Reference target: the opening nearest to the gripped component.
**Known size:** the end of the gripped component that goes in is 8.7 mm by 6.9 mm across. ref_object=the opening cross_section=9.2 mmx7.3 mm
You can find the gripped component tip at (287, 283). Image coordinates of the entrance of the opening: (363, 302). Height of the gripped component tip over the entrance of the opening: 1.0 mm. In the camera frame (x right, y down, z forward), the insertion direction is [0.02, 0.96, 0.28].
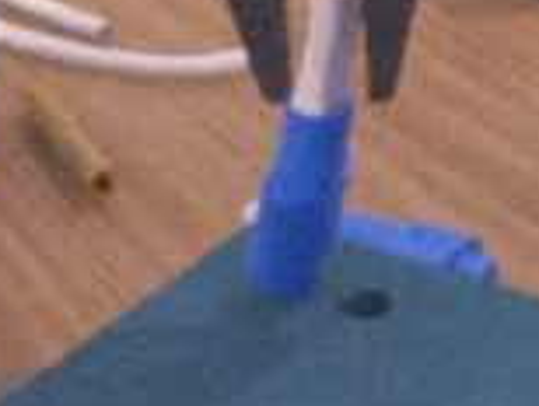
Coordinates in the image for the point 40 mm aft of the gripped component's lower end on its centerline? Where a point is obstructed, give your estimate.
(327, 64)
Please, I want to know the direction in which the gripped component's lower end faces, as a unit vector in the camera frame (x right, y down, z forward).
[-0.14, 0.91, 0.39]
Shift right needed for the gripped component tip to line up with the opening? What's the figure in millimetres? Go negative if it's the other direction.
12.0
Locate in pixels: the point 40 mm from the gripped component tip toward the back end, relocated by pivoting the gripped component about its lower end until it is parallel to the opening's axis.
(285, 47)
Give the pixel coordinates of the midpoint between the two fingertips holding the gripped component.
(330, 98)
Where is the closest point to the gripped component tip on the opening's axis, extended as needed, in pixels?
(363, 297)
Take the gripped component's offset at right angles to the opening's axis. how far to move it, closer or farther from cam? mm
closer, 4.0 mm
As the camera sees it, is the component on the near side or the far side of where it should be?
the far side
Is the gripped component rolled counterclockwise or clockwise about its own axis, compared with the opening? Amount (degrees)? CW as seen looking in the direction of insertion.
Hard to tell from this view: somewhere between 18° clockwise and 11° counterclockwise. I'd look again from closer, or from another side.
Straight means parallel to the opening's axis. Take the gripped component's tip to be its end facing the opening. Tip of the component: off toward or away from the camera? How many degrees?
Away, 7°
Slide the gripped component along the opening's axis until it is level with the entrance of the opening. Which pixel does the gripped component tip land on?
(287, 288)
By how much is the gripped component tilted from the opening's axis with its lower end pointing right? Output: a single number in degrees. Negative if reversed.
-9
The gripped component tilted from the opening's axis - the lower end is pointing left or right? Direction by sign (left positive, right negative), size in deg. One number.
9
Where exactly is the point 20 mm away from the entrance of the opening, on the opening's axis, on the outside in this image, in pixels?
(364, 186)
